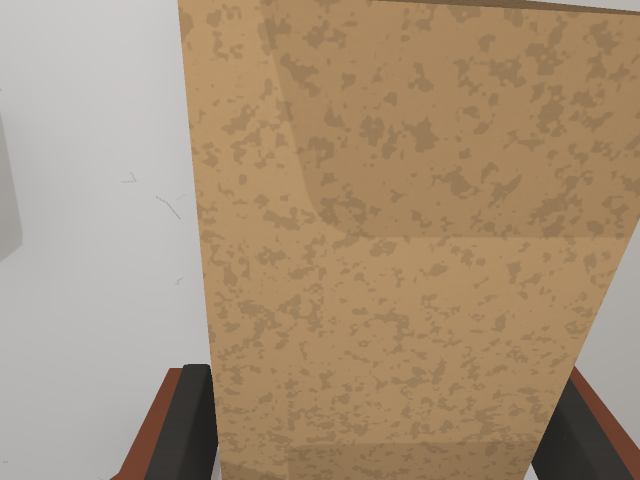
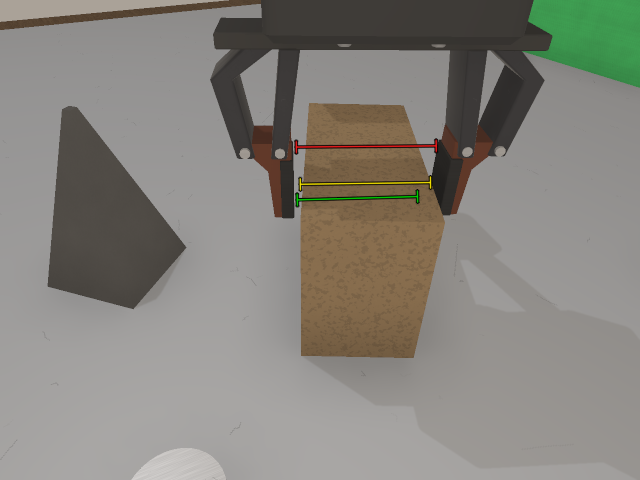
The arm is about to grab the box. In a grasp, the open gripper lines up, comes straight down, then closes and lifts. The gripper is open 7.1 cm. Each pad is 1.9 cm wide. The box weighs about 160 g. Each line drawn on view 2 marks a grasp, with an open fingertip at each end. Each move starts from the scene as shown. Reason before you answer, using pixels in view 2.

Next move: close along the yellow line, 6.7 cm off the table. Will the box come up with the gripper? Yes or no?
Open fingertips: (300, 184) and (430, 182)
Way in: clear.
The fingers overlap it by 2.0 cm from their tips.
Width at the pads: 5.9 cm
Once gripped, the pads press on it head-on.
Weight: about 160 g
Center of mass: (356, 219), 0.1 cm horizontally from the middle of where it's gripped
The pads can hold that.
Answer: Yes

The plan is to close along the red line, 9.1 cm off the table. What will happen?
Open fingertips: (296, 147) and (436, 145)
Way in: clear.
Between the pads: nothing. They close 0.4 cm short of it.
Answer: The fingers miss it, and close on air.
